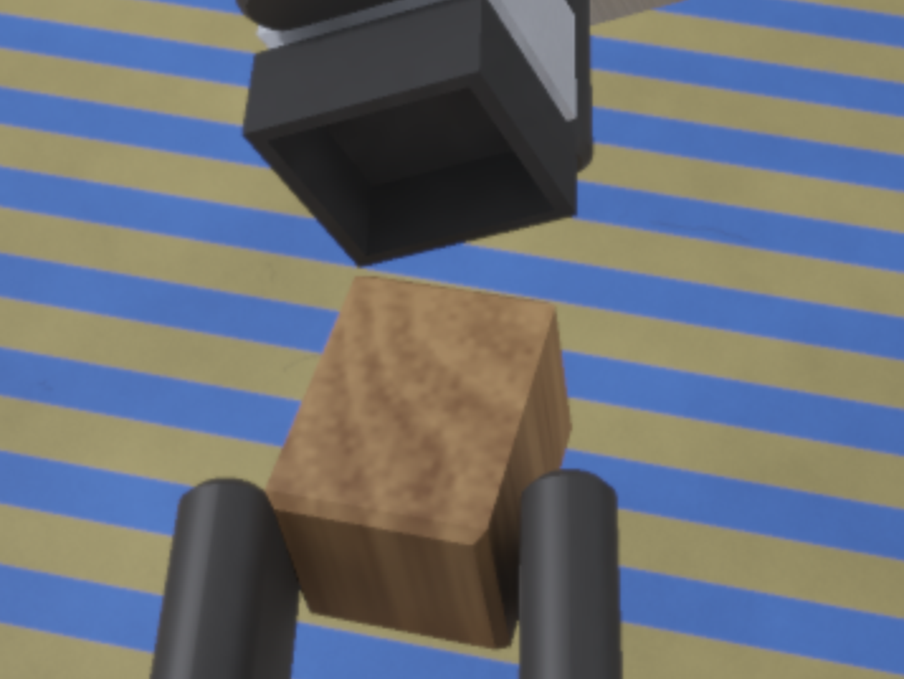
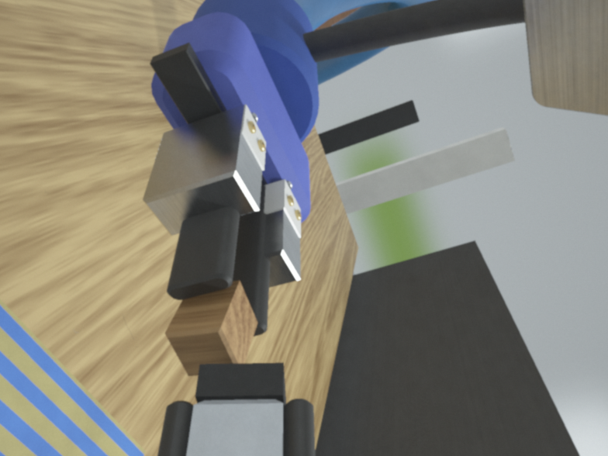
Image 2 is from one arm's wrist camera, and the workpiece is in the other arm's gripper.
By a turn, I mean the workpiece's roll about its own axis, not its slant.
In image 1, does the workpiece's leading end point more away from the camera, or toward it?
Away
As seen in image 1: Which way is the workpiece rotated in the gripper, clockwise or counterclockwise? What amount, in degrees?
Counterclockwise, 3 deg
